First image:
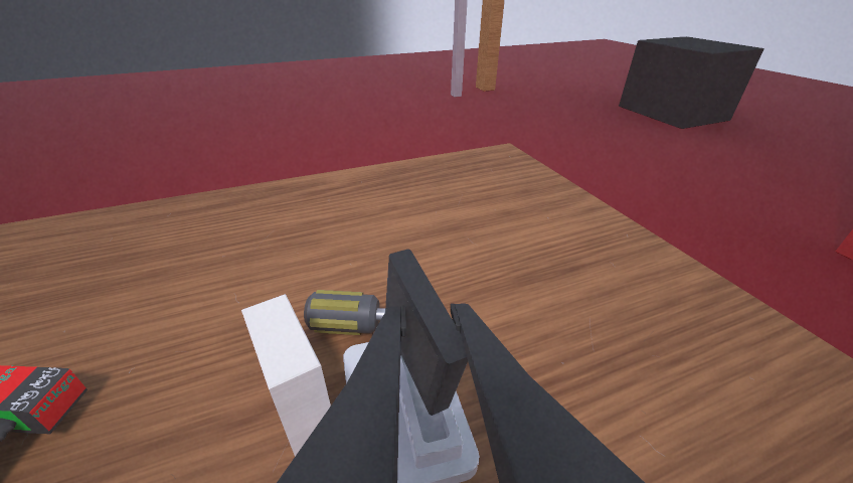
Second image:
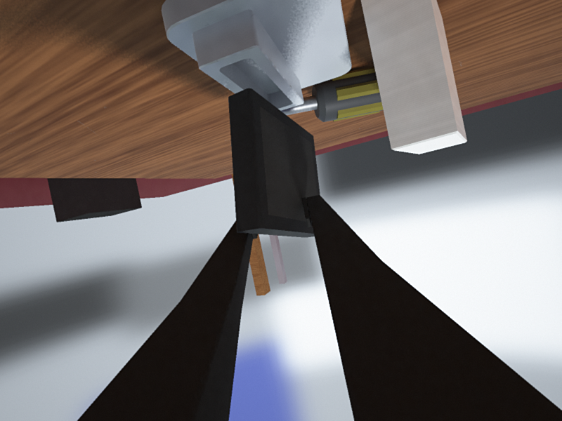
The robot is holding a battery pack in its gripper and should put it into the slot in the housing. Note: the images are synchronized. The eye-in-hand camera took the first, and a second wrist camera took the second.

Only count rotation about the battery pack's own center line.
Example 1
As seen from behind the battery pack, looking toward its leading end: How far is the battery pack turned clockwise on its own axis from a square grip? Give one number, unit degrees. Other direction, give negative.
-22.7
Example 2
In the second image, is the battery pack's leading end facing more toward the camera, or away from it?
away
